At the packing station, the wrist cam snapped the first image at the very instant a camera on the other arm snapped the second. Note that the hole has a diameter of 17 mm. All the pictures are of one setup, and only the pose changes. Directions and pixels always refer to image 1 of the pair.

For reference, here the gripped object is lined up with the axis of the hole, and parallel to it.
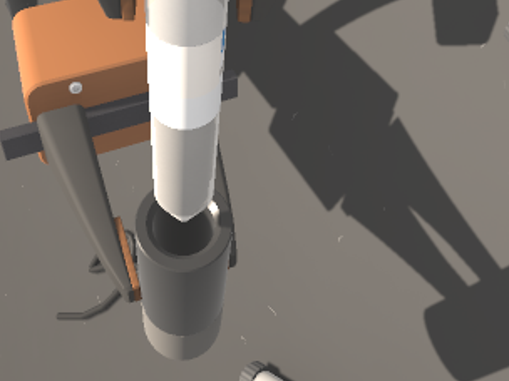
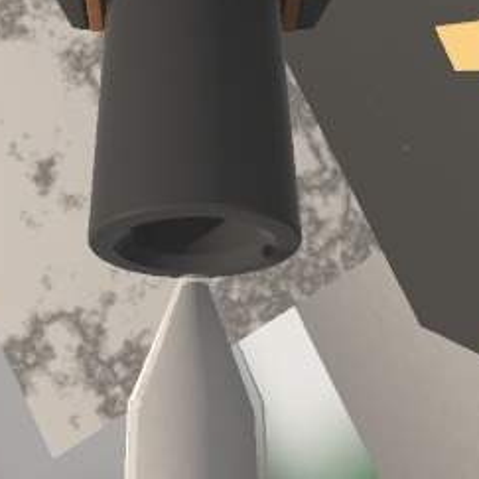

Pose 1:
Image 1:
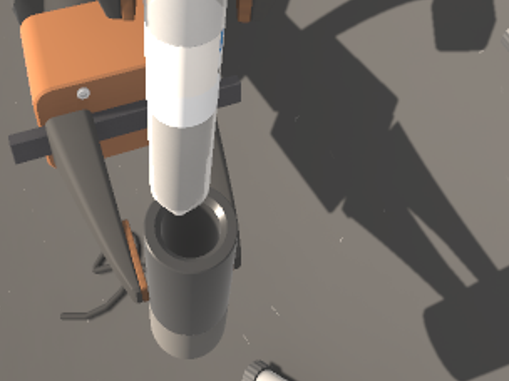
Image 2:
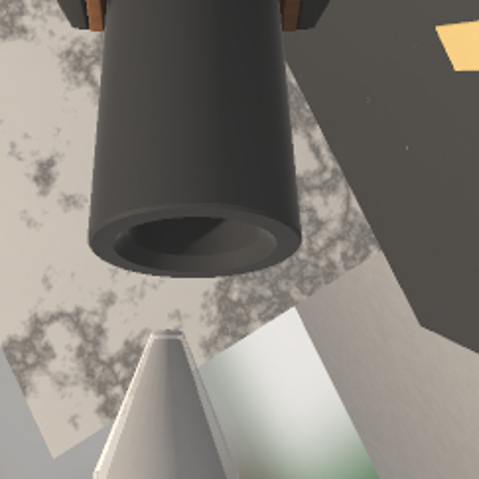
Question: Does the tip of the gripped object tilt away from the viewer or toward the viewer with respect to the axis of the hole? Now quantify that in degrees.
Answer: Away, 1 degree
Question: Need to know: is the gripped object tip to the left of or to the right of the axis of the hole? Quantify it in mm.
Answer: Left, 3.3 mm

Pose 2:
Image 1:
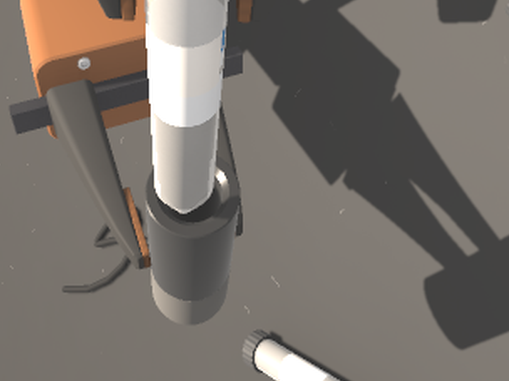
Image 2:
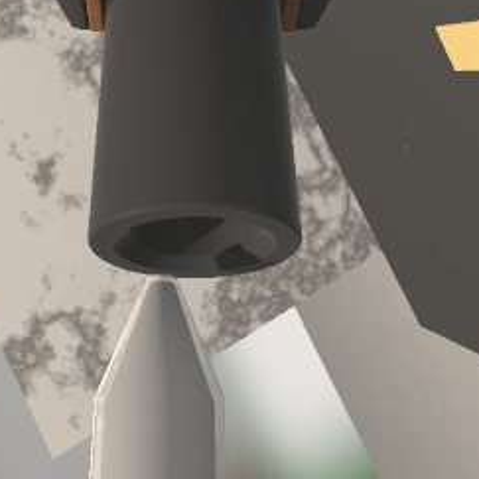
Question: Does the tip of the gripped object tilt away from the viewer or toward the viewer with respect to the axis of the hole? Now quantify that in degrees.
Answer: 0 degrees
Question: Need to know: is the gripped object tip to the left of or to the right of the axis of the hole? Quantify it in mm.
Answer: Left, 2.3 mm

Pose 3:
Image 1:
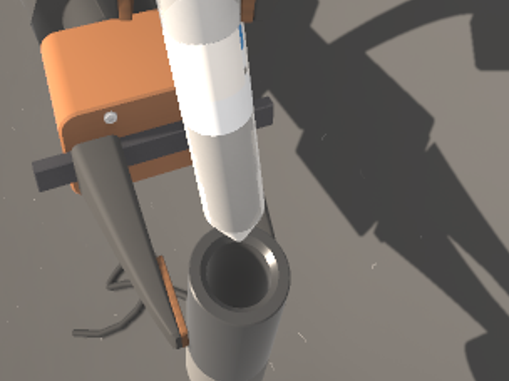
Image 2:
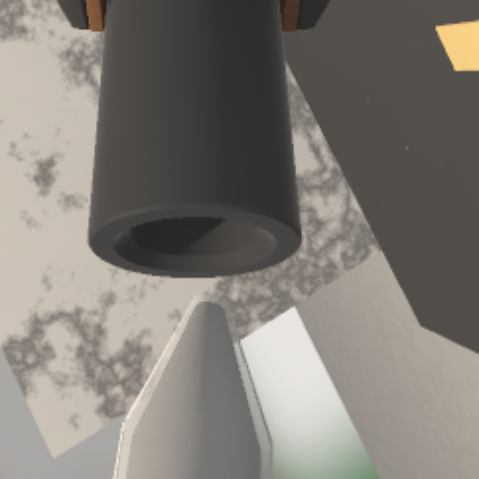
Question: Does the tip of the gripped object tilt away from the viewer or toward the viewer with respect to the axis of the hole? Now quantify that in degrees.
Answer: Toward, 3 degrees
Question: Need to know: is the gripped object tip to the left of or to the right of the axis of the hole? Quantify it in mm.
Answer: Left, 1.4 mm

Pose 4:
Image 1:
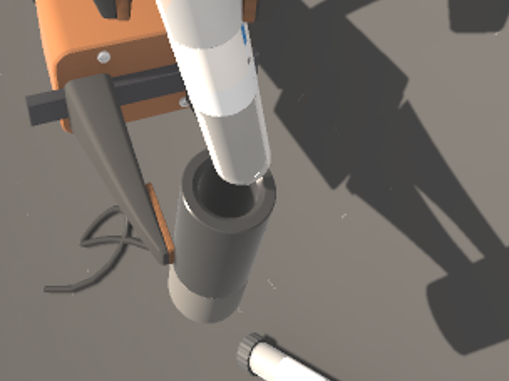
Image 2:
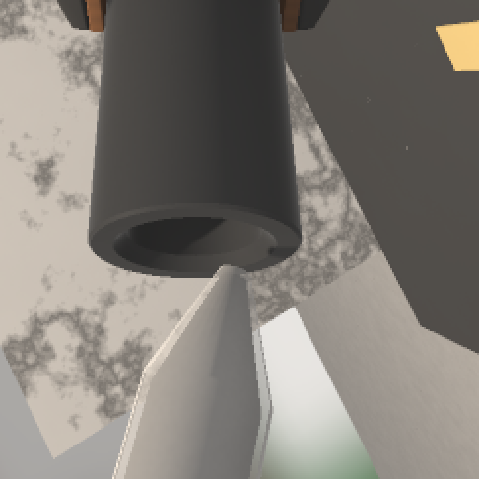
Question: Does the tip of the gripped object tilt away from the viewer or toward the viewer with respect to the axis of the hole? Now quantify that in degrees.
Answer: Away, 10 degrees
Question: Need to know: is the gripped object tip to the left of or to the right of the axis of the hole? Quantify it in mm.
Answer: Right, 4.4 mm

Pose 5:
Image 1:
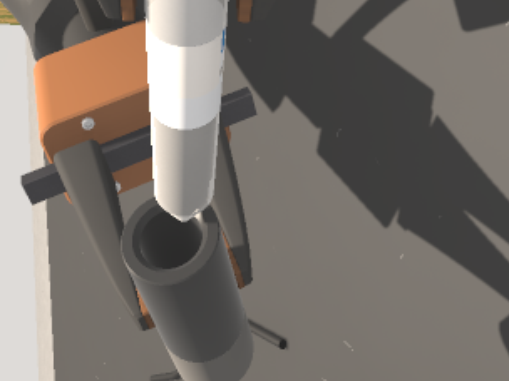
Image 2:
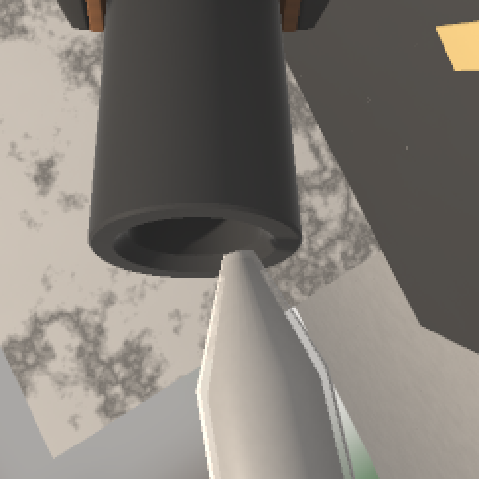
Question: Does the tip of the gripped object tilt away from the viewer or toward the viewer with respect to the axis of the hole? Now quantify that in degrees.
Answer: Away, 9 degrees
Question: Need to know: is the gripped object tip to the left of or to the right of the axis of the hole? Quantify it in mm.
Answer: Right, 5.2 mm
